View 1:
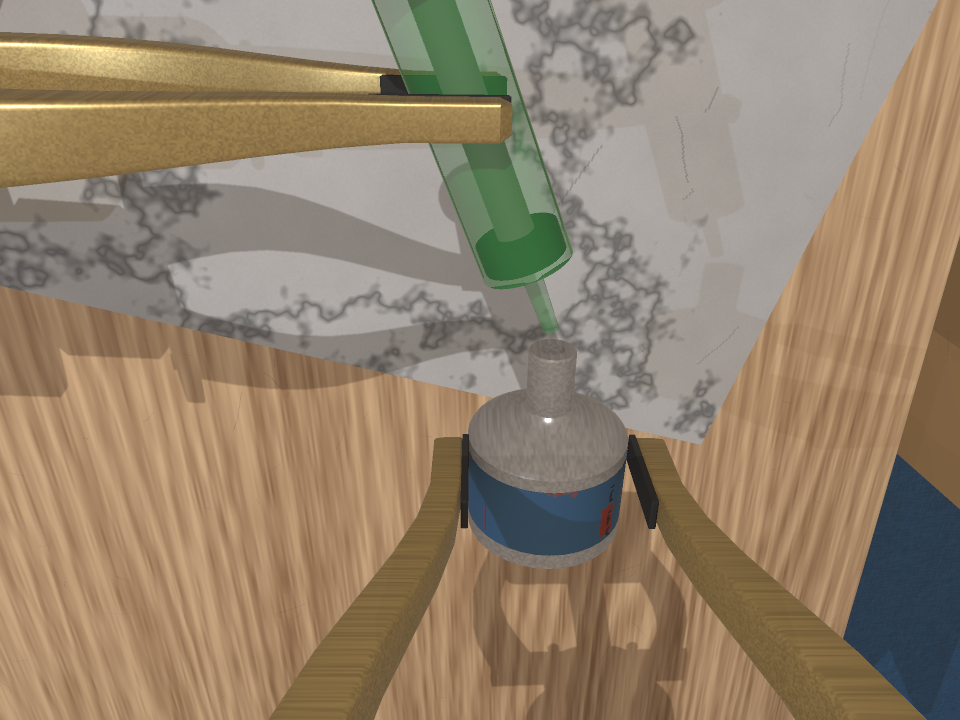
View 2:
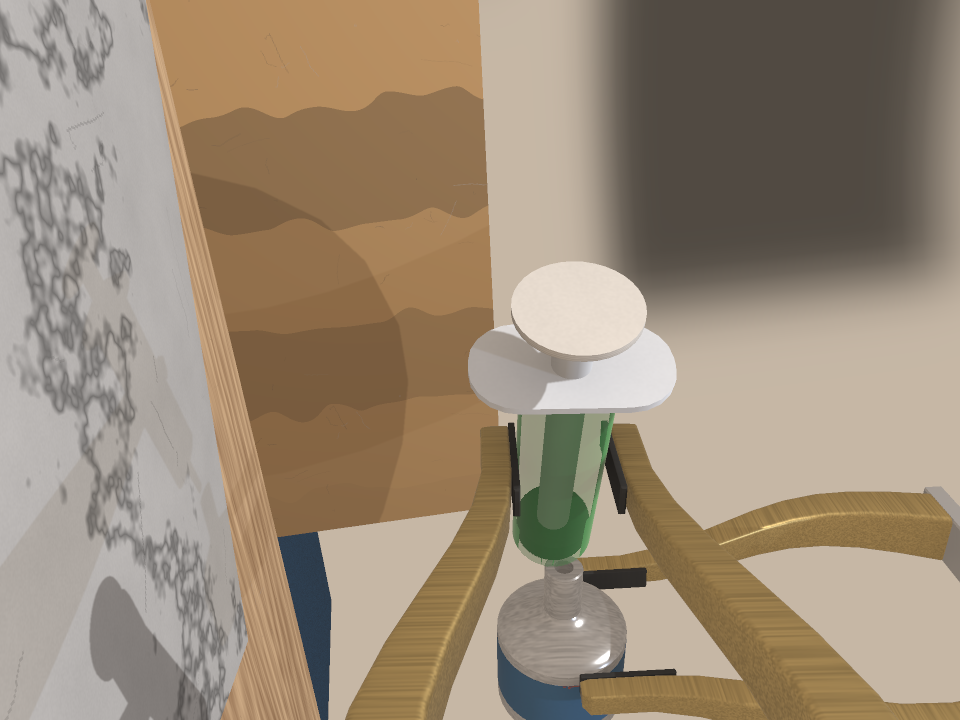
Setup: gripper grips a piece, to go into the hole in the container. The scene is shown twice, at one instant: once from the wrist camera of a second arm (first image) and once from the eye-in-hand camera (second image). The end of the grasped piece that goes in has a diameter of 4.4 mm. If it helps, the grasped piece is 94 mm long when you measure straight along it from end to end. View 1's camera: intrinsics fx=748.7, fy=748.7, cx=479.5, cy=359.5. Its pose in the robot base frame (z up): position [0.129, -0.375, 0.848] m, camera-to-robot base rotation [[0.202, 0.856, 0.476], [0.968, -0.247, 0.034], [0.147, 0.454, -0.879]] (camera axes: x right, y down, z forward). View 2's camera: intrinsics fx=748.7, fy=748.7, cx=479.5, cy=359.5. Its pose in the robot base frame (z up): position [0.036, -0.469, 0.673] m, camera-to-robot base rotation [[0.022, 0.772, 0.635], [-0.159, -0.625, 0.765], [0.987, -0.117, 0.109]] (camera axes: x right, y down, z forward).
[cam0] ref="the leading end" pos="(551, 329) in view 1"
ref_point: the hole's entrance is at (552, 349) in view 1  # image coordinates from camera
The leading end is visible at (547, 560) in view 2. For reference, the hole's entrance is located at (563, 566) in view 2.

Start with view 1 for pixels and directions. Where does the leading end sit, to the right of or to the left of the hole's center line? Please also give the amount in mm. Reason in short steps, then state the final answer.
Leading end at (551, 329), hole at (552, 349)
Gap along the axis ≈ 2.4 mm
Pushed straight in, it lands at (550, 339)
Its miss has a component of 2.9 px to the left
Scale that way ≈ 4.69 px/mm
Offset = 2.9 / 4.69 = 0.6 mm
Answer: 0.6 mm left
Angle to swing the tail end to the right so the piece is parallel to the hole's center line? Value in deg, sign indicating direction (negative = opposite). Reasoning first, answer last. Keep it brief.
Leading end at (551, 329)
50 mm back along its center line: (468, 103)
If it were straight, that would be at (566, 85)
The difference has a component of 95.9 px to the left
At about 5.44 px/mm, that's 95.9 / 5.44 = 17.6 mm
Its tail end leans asin(17.6 / 50) = 21° that way, so its leading end points to the right
Answer: 21
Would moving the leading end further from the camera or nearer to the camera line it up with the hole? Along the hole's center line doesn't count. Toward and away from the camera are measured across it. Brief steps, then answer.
View 1: leading end at (551, 329), hole at (552, 349)
View 2: leading end at (547, 560), hole at (563, 566)
Let g be the gap along the axis, d the offset away from view 1's camera, and s the offset to the right in view 1
s ≈ -0.6 mm
In view 1 it looks 4.2 mm out along the axis: 0.88 g + 0.47 d = 4.2
In view 2 it looks -4.4 mm across the axis (right is positive): -1.0 d - 0.02 s = -4.4
Solving: g = 2.4 mm, d = 4.4 mm
Answer: Nearer
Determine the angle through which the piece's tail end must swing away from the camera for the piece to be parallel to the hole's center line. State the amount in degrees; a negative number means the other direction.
3
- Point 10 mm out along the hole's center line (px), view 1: (555, 306)
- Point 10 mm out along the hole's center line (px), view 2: (565, 537)
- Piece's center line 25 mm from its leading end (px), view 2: (553, 511)
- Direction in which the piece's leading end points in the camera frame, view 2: [0.01, 0.67, 0.74]
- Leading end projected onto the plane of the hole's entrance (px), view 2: (547, 567)
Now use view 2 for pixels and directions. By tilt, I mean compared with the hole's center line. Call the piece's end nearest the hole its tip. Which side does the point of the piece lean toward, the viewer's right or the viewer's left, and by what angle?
The viewer's left, 3°
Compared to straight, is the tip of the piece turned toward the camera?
No
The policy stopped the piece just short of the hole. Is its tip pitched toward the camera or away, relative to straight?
Its tip is pitched away from the camera.
